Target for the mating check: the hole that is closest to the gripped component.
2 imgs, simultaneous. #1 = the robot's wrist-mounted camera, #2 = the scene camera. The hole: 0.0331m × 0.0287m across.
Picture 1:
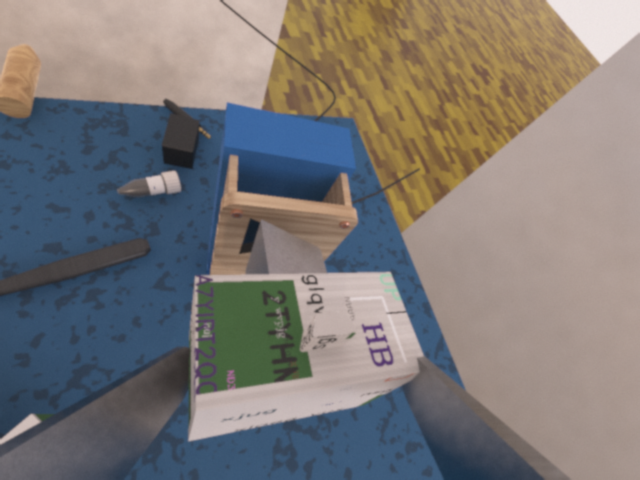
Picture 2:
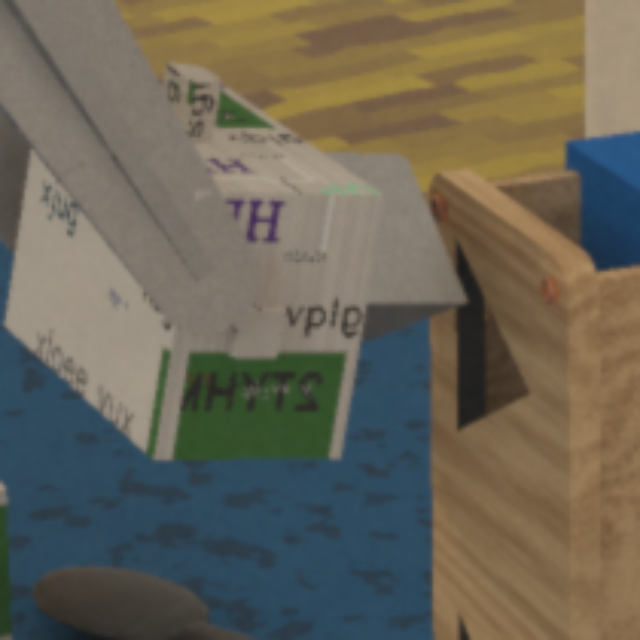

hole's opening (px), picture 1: (266, 239)
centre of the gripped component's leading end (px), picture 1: (275, 245)
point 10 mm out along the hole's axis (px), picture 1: (267, 261)
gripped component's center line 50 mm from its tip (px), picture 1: (301, 388)
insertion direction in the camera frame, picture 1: [-0.09, -0.89, 0.44]
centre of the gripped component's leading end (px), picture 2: (417, 266)
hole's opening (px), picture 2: (480, 353)
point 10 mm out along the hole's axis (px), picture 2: (421, 362)
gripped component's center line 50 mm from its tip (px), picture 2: (125, 262)
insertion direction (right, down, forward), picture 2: [0.94, -0.11, 0.34]
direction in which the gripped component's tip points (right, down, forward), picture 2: [0.89, 0.05, 0.45]
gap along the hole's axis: 1.1 cm
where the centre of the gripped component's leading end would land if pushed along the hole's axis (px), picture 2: (479, 257)
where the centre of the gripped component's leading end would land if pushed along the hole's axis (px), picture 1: (275, 221)
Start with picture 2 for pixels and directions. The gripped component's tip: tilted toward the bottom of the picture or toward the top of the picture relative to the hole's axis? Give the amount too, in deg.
down, 8°
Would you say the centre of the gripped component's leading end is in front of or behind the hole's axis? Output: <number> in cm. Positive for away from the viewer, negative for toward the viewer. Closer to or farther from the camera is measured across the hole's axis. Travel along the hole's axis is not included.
-0.6
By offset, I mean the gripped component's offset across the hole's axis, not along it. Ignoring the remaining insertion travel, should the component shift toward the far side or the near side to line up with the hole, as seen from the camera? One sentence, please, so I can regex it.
It should shift toward the far side.
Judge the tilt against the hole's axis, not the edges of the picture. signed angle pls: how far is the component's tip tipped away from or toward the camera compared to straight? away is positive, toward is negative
+8°
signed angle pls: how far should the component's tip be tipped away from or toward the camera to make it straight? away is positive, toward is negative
-8°
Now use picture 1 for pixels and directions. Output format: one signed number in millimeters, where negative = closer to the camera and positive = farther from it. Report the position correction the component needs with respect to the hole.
16
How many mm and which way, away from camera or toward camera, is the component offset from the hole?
16 mm toward the camera.
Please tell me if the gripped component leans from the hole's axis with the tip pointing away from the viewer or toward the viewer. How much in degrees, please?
away, 9°
